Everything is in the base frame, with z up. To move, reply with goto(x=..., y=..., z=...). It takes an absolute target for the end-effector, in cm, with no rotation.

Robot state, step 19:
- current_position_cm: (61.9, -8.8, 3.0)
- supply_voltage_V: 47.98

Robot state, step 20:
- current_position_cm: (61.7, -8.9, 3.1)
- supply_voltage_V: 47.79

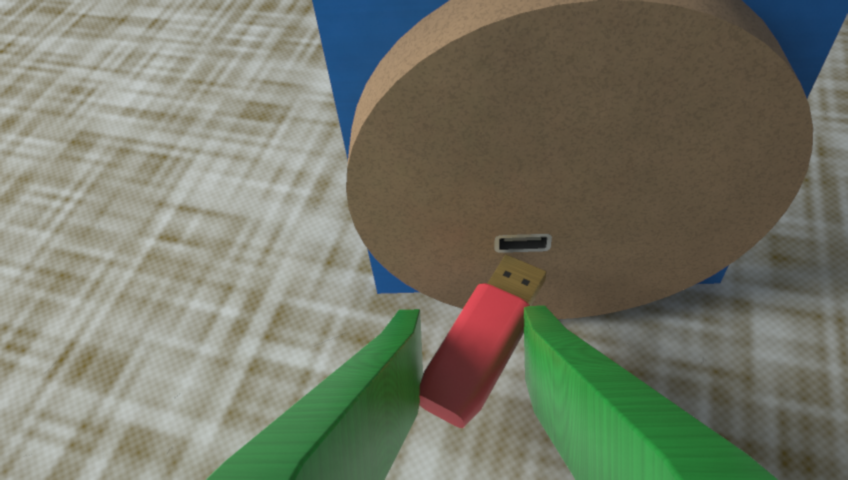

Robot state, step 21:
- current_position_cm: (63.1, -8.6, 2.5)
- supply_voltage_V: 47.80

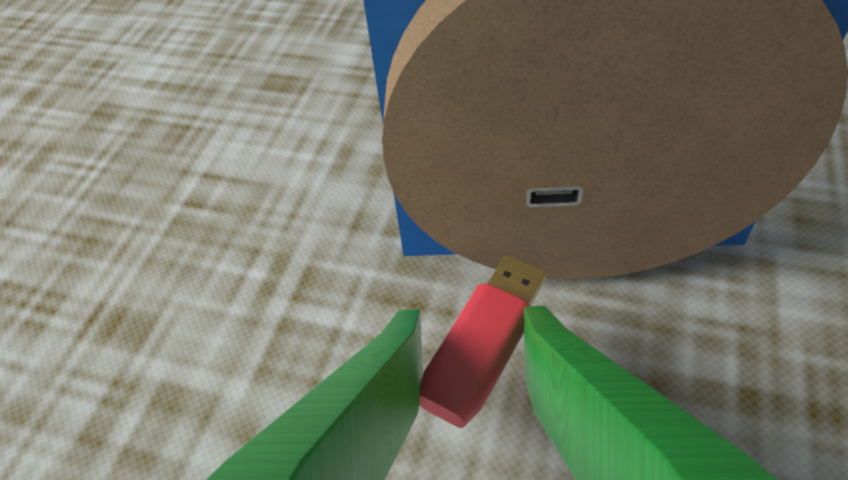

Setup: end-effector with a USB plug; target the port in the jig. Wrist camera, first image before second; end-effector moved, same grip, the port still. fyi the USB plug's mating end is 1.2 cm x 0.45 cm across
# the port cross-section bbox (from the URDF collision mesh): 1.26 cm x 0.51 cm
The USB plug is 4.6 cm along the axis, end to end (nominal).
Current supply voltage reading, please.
47.80 V

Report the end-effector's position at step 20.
(61.7, -8.9, 3.1)

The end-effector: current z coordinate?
2.5
